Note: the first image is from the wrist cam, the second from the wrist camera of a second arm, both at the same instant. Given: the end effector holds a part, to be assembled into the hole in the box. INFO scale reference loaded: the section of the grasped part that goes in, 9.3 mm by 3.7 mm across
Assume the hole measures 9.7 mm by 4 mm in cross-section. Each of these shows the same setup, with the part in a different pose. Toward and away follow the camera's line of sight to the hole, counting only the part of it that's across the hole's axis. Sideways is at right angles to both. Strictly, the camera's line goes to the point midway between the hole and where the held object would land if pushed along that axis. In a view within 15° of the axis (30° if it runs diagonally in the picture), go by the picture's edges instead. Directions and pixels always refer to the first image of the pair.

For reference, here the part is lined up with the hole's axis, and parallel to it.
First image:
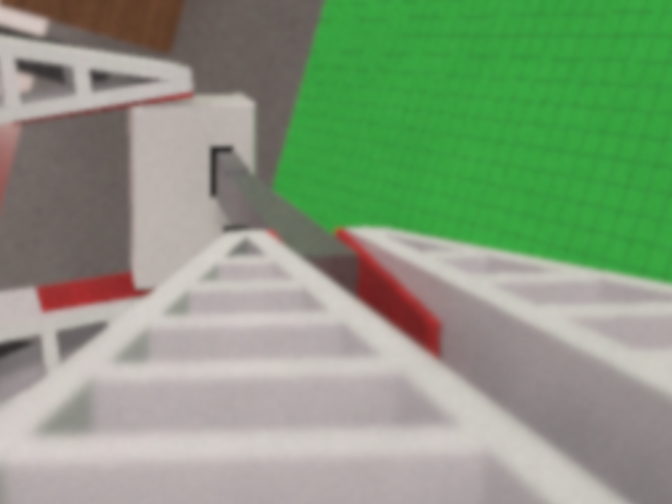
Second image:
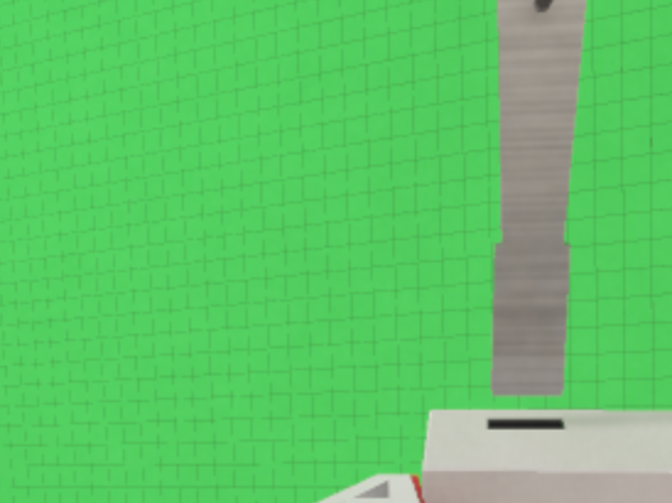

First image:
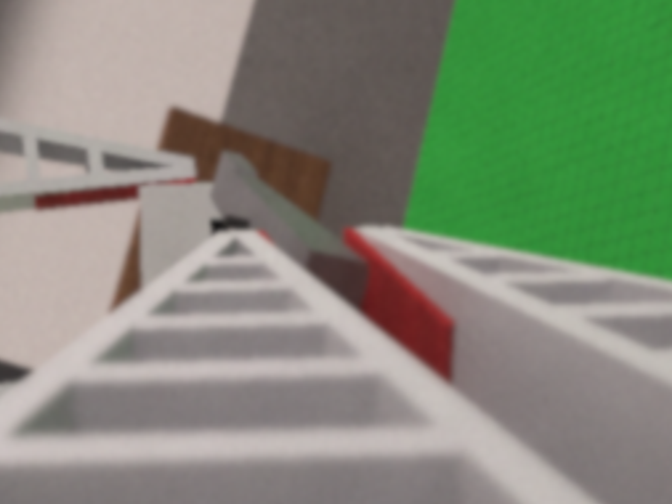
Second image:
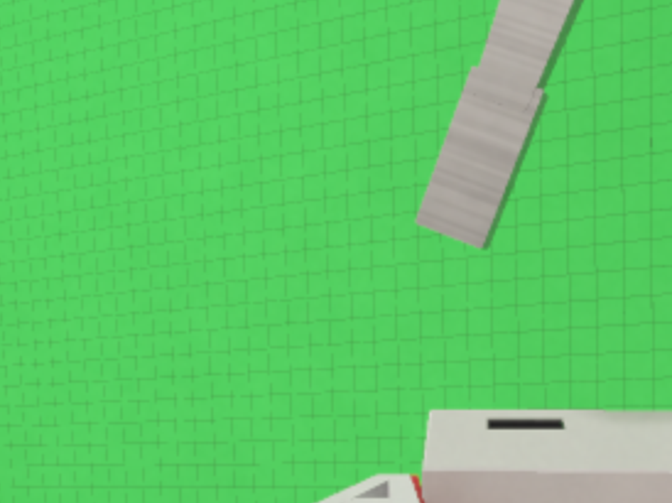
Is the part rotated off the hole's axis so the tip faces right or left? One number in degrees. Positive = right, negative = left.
-5
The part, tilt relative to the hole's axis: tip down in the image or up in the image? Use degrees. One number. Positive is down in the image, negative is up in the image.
-21
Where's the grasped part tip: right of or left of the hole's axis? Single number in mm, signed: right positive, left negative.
0.0
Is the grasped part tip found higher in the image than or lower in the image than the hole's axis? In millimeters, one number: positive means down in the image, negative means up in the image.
-10.0
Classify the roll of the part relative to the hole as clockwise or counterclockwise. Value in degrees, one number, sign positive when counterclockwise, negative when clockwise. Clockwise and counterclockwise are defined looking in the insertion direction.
-16
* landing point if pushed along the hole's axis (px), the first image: (220, 196)

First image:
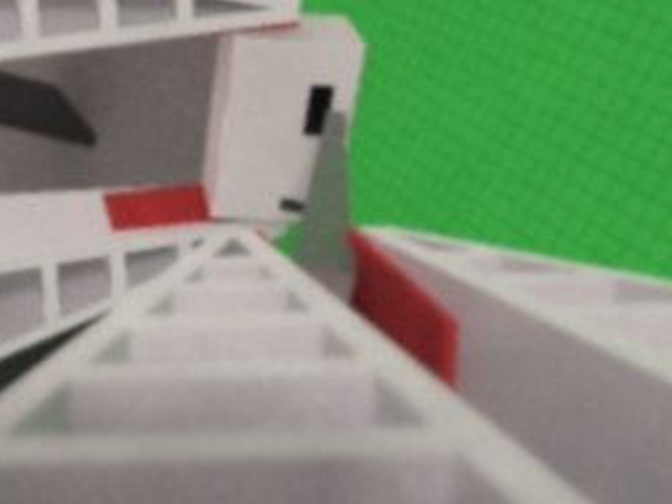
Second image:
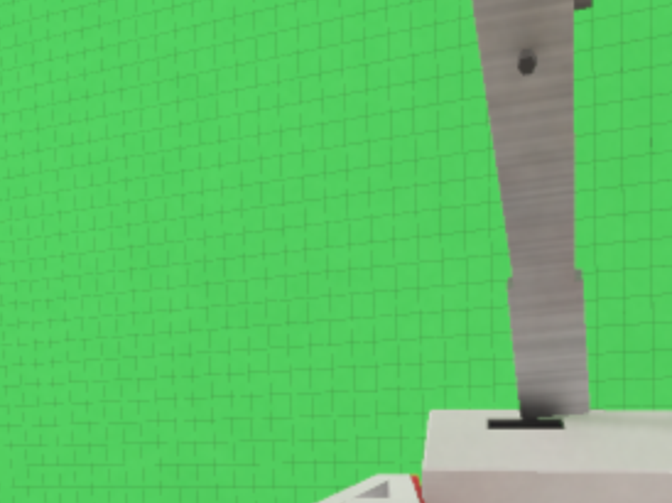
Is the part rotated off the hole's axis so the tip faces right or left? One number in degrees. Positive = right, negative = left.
8
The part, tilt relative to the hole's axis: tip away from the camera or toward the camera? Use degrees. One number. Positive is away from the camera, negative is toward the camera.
14
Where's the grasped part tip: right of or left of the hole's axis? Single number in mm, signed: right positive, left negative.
0.2
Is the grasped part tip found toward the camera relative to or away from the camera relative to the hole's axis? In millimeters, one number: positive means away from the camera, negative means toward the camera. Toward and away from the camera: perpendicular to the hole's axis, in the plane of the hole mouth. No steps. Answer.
5.0
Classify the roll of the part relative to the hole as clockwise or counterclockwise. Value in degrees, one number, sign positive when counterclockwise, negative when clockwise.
-4
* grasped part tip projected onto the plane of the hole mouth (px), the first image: (330, 131)

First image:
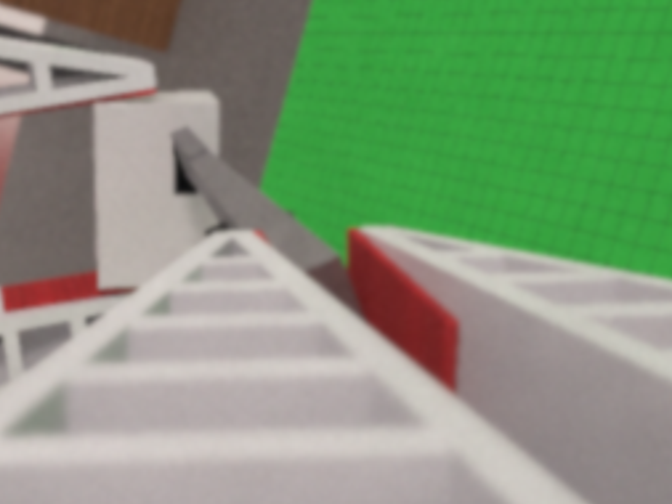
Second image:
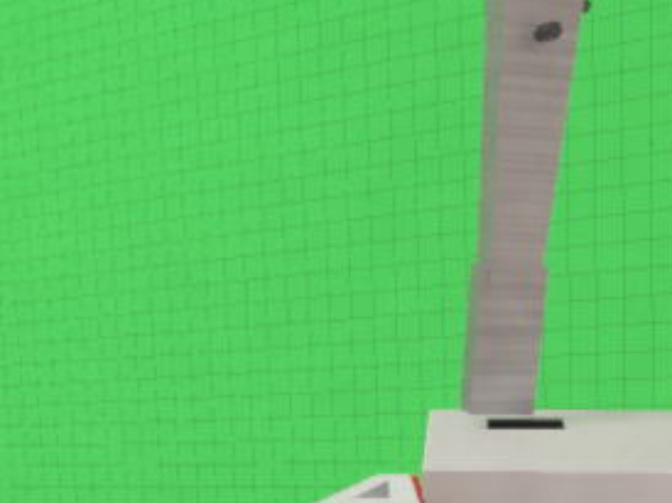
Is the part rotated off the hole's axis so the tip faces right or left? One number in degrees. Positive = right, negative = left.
-5
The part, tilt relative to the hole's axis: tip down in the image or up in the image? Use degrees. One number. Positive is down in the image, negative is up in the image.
-4
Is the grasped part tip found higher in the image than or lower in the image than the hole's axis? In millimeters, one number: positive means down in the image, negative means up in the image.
-3.9
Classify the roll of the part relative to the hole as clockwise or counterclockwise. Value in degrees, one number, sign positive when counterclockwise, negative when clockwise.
22
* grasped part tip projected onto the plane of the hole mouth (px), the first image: (185, 149)

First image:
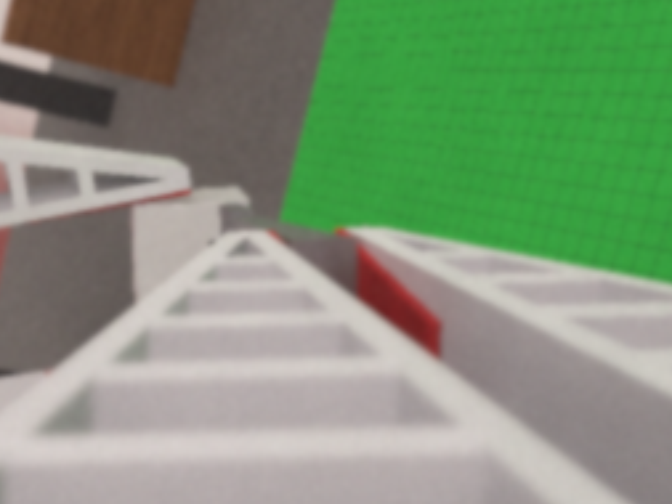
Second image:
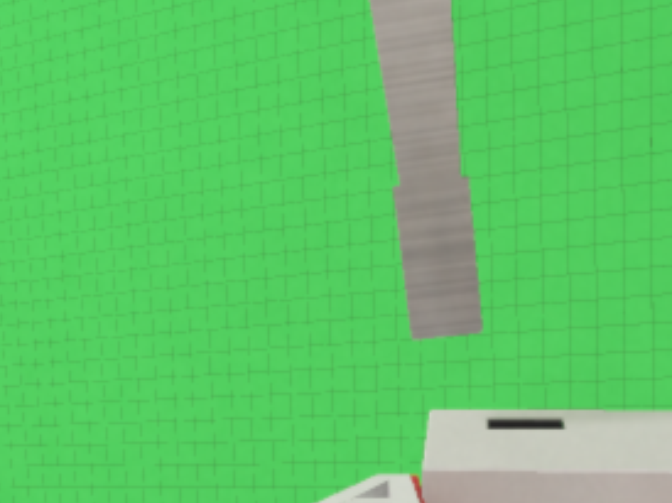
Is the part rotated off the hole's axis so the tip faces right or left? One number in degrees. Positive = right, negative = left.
1
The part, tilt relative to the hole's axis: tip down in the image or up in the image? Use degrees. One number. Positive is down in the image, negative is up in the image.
6
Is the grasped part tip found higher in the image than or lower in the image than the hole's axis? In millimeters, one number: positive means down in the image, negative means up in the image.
-10.4
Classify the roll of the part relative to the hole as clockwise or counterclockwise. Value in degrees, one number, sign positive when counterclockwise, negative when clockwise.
-1
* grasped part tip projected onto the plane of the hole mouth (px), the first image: (221, 215)
